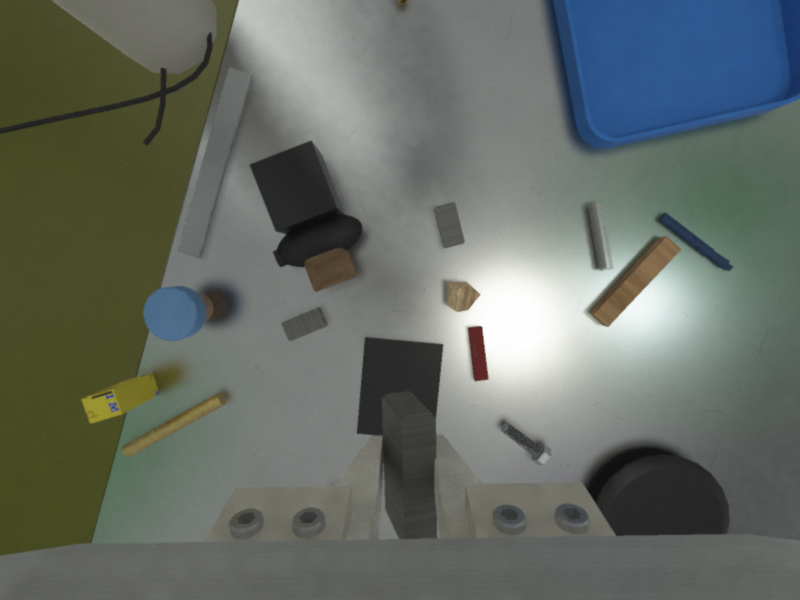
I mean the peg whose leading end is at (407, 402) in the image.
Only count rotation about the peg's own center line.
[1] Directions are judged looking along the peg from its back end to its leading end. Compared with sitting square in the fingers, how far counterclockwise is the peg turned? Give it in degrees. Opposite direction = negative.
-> -18

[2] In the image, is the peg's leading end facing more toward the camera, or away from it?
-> toward

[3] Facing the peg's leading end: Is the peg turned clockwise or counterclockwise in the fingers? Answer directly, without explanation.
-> counterclockwise
